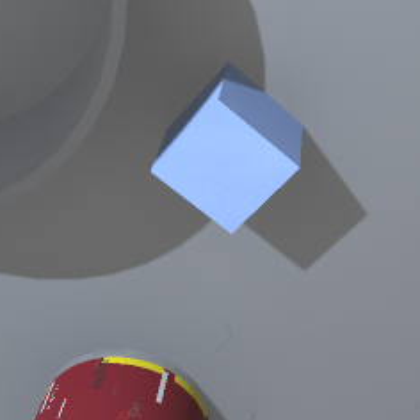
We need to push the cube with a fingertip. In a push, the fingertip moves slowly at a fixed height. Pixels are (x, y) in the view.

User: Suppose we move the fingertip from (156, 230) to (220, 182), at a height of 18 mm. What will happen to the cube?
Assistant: It slides, and turns counterclockwise by about 20° (seen from above).
